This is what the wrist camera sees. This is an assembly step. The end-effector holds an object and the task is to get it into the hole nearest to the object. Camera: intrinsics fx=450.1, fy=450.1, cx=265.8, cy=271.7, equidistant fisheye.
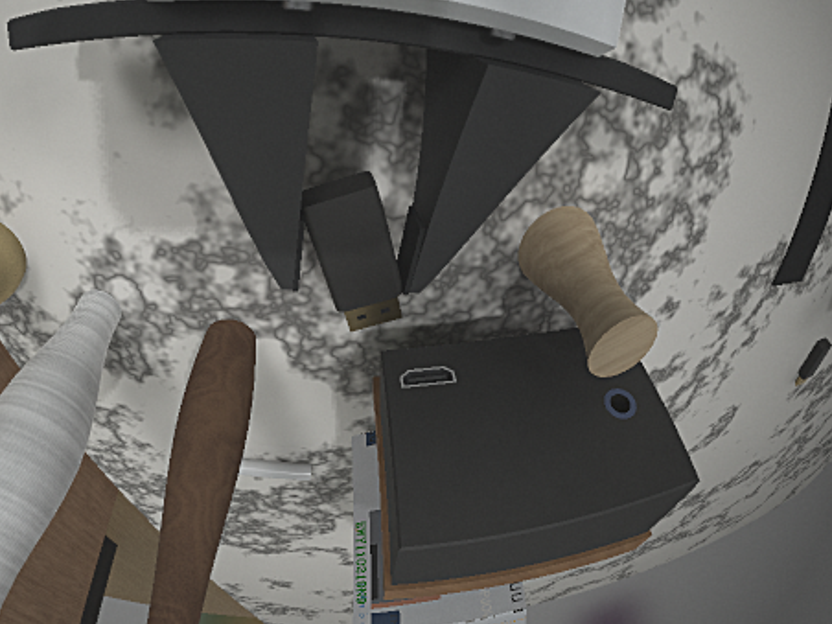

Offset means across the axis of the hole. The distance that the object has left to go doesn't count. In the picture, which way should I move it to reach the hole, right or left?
right

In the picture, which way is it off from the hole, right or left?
left

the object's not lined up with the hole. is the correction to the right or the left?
to the right

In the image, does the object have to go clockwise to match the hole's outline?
Yes.

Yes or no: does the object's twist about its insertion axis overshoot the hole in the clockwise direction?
No

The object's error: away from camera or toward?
Away from the camera.

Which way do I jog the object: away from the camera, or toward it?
toward

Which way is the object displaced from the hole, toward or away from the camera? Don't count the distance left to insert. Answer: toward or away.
away

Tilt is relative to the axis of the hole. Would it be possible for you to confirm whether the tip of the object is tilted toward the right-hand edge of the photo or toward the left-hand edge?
It is tilted toward the right-hand edge.
